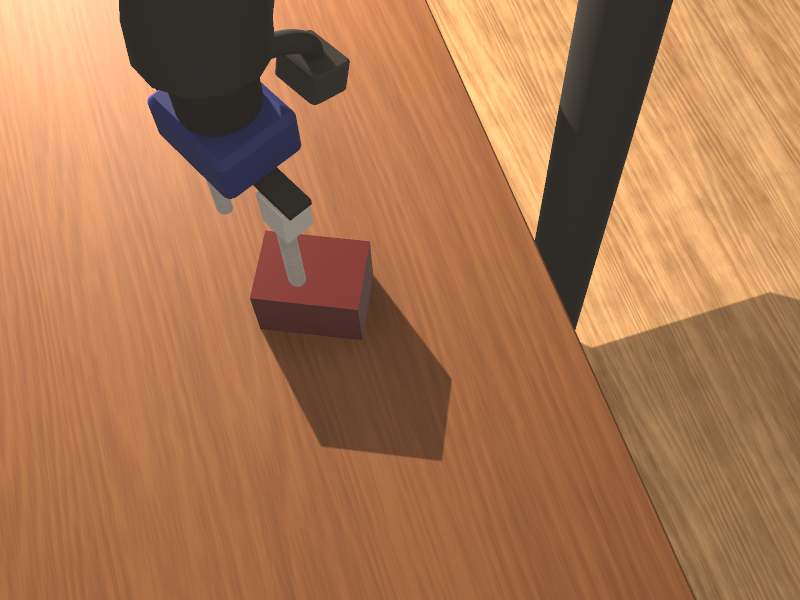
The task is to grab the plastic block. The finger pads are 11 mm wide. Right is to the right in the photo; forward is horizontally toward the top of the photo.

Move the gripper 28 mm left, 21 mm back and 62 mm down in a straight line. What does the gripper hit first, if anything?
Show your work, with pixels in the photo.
Path of the gripper's tip: [260, 243] to [233, 312]
Height above the table: 123 mm to 61 mm
Nothing is in the way.
Answer: Nothing
